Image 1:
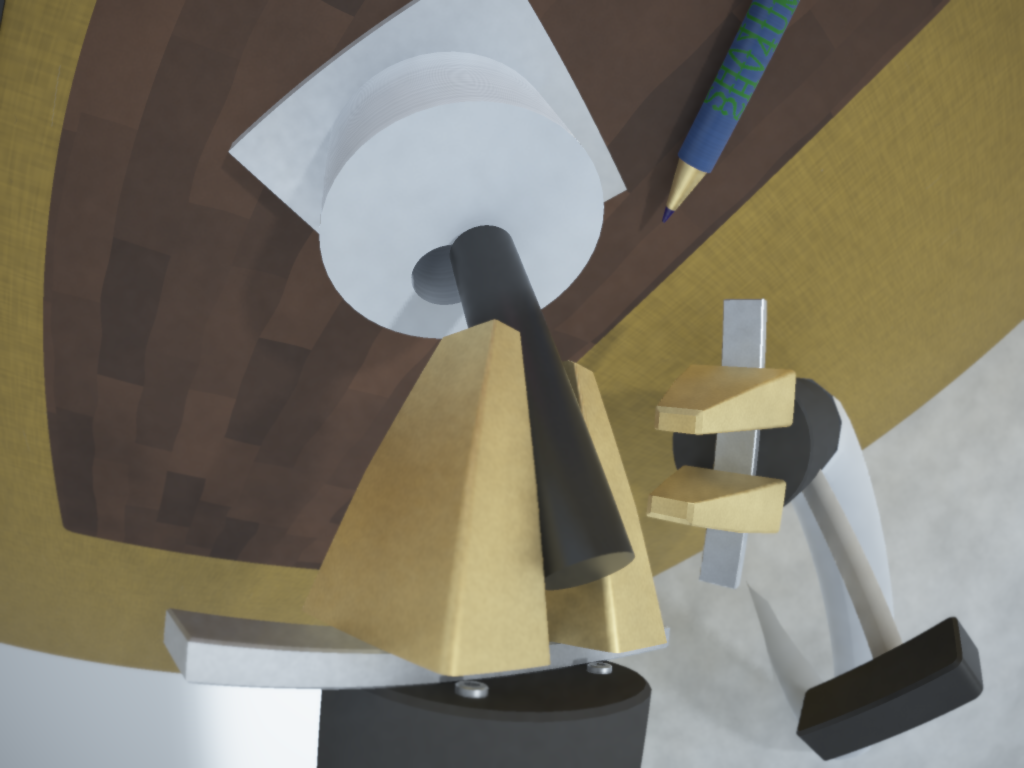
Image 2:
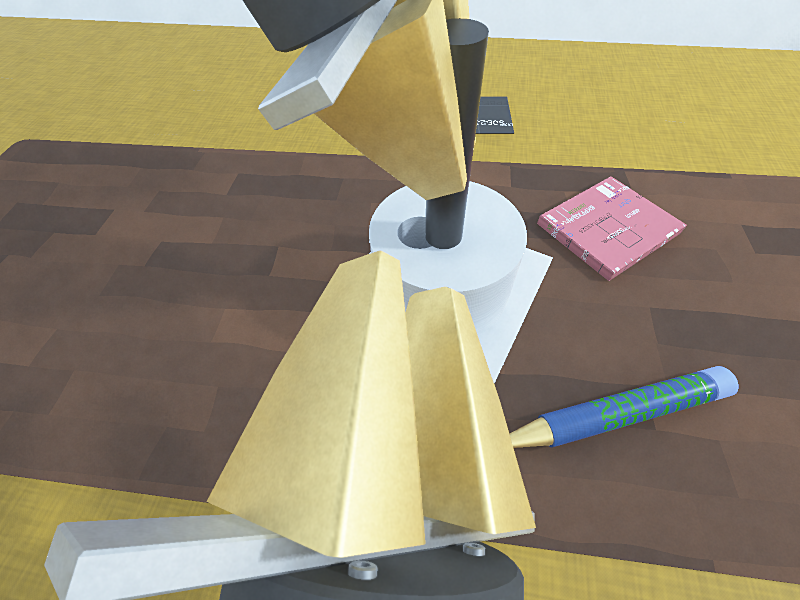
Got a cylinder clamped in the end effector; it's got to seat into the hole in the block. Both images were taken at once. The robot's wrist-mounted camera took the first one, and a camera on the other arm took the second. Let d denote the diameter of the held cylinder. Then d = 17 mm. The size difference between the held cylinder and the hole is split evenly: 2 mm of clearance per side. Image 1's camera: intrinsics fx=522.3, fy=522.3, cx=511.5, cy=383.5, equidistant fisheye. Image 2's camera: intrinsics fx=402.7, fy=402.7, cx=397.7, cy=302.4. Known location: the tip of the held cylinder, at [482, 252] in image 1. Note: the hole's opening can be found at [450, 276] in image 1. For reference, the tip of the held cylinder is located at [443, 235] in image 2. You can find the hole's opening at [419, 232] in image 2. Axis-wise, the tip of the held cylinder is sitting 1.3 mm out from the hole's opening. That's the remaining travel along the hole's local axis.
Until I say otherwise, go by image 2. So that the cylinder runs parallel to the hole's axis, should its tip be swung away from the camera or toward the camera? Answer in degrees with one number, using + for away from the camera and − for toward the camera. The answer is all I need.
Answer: -1
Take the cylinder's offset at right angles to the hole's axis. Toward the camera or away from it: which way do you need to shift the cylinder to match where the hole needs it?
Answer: Away
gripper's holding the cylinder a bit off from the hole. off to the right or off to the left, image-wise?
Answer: to the right
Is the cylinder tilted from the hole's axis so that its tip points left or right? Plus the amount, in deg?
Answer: Right, 1 degree
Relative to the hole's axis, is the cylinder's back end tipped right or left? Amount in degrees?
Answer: Left, 1 degree
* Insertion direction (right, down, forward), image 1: [-0.23, -0.77, 0.59]
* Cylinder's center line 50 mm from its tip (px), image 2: [450, 137]
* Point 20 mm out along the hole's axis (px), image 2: [420, 198]
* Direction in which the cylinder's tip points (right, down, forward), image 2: [0.04, 0.56, 0.83]
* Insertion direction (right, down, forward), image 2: [0.03, 0.57, 0.82]
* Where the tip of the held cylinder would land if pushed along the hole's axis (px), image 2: [443, 237]
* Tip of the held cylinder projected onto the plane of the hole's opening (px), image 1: [481, 248]
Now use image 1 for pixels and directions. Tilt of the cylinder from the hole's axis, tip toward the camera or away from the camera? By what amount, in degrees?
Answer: Toward, 1 degree
